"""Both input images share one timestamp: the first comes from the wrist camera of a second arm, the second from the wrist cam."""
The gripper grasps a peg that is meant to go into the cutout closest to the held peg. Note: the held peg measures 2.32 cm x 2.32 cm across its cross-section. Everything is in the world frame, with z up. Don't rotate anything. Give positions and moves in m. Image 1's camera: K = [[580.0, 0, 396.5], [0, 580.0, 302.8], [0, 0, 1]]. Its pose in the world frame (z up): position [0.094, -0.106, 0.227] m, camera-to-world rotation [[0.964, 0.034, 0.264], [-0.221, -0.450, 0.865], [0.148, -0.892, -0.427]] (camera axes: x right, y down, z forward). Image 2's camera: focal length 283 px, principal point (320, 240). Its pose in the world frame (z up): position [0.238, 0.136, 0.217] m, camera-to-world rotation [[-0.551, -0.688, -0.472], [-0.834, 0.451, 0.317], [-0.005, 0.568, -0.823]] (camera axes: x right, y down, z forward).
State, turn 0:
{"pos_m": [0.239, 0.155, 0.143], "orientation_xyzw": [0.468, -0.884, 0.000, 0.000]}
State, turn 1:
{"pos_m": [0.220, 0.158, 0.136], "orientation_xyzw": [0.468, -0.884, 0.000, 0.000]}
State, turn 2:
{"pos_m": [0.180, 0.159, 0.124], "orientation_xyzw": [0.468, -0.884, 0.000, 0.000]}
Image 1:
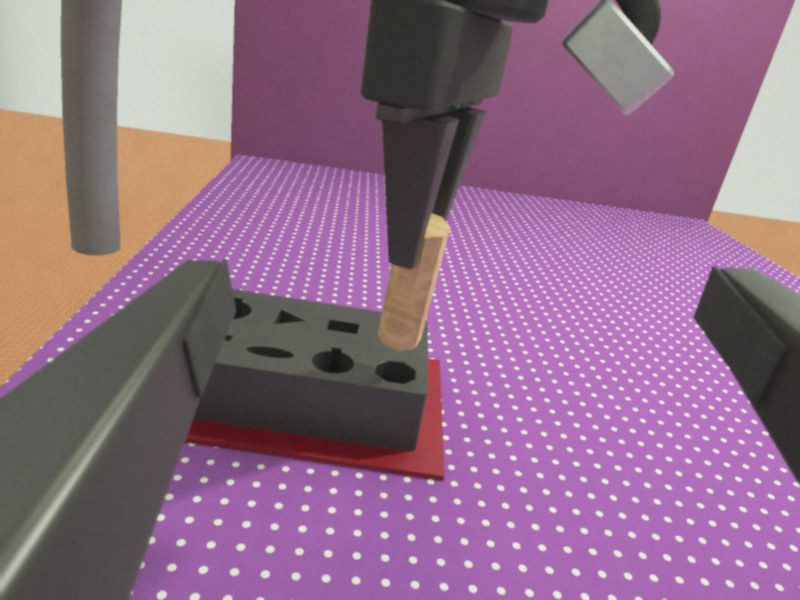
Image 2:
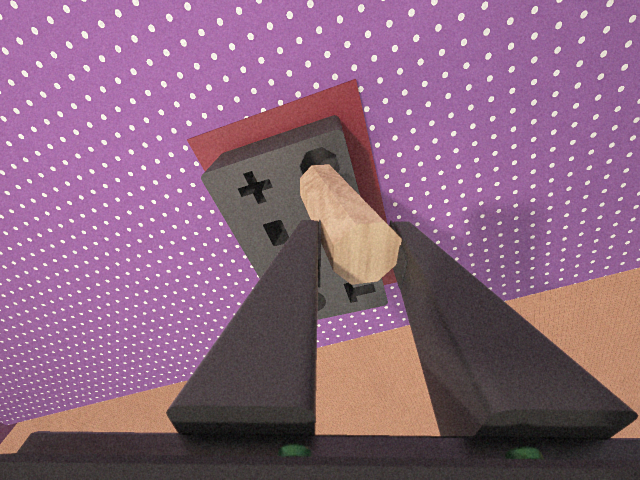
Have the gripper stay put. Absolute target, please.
[0.180, 0.159, 0.124]
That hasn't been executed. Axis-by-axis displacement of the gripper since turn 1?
[-0.040, 0.001, -0.012]
